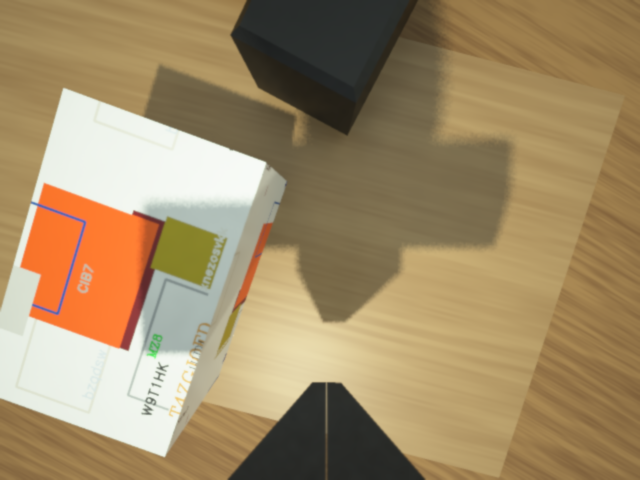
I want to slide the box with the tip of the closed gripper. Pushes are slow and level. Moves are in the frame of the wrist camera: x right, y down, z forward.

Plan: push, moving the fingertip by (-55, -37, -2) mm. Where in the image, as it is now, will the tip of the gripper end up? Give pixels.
(184, 304)

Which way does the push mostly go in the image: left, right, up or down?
left

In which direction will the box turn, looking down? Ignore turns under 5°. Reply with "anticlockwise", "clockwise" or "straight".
straight

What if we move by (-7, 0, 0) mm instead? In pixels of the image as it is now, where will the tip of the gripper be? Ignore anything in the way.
(307, 396)

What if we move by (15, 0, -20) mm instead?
(372, 427)
